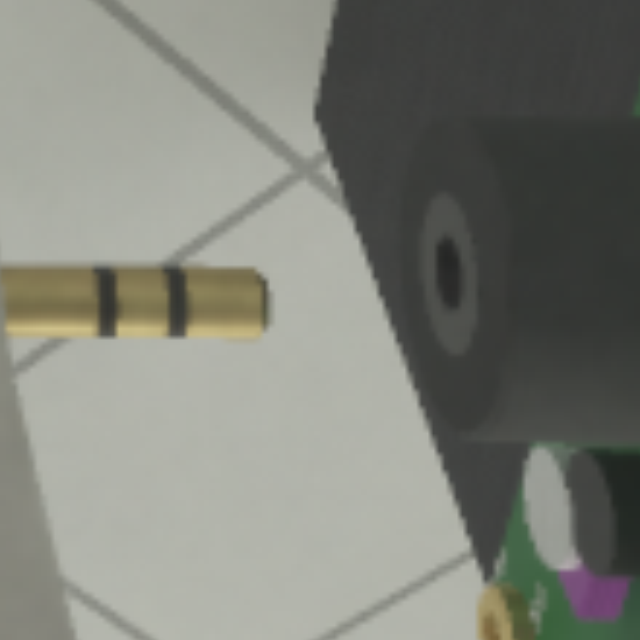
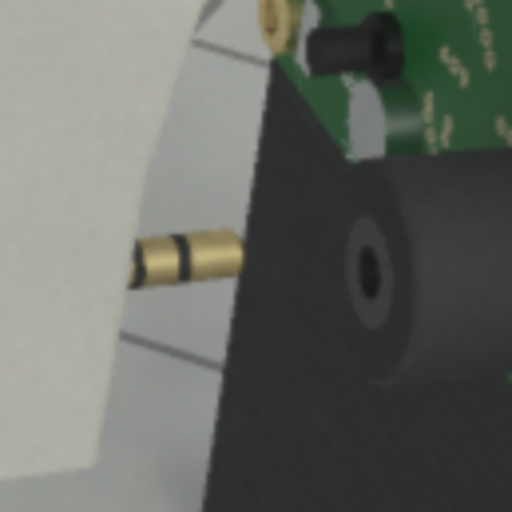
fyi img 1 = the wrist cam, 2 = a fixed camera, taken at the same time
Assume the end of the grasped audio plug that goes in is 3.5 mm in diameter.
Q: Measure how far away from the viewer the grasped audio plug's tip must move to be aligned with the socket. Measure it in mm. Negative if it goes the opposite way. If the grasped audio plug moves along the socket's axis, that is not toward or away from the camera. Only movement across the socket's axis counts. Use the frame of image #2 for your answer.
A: 1.2
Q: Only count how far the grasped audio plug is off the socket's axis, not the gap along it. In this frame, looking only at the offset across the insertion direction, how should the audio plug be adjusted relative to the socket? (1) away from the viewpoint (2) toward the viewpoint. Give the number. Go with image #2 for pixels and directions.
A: 1
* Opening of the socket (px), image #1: (449, 273)
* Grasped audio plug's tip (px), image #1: (264, 302)
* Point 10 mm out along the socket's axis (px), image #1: (257, 269)
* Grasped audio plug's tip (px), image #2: (238, 251)
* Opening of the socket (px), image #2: (369, 272)
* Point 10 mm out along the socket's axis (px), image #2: (238, 285)
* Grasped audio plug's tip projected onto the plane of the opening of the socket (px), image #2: (373, 239)
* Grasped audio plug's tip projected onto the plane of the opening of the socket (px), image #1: (466, 307)
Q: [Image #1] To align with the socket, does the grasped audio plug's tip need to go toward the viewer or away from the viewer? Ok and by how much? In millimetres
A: Away, 2.0 mm
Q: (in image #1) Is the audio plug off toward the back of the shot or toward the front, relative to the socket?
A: Toward the front
